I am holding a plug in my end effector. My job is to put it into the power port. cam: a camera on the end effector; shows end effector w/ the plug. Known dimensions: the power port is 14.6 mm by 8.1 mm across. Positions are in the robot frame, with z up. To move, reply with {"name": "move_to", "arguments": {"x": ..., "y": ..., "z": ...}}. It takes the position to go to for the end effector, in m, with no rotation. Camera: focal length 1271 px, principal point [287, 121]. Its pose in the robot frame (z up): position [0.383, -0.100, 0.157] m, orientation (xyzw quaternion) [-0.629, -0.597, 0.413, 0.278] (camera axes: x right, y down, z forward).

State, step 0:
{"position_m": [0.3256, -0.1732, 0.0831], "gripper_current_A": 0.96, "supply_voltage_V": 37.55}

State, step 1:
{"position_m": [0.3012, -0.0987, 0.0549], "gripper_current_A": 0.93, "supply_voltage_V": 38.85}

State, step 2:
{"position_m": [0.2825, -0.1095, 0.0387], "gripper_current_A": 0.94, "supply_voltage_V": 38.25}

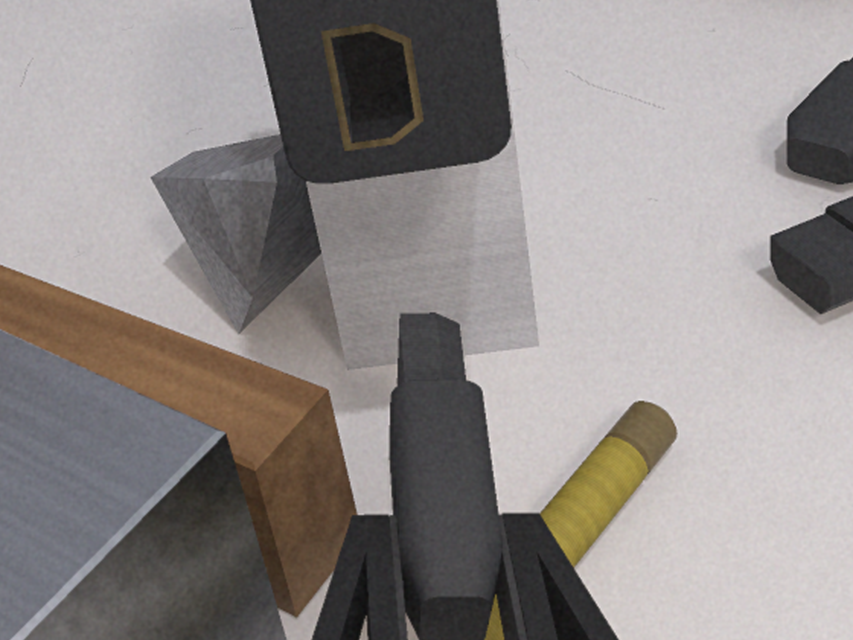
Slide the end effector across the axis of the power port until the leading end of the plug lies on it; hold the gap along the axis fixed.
{"name": "move_to", "arguments": {"x": 0.2825, "y": -0.1105, "z": 0.0767}}

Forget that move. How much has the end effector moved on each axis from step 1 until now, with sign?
[-0.0187, -0.0108, -0.0162]

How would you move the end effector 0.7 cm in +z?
{"name": "move_to", "arguments": {"x": 0.2825, "y": -0.1095, "z": 0.0457}}
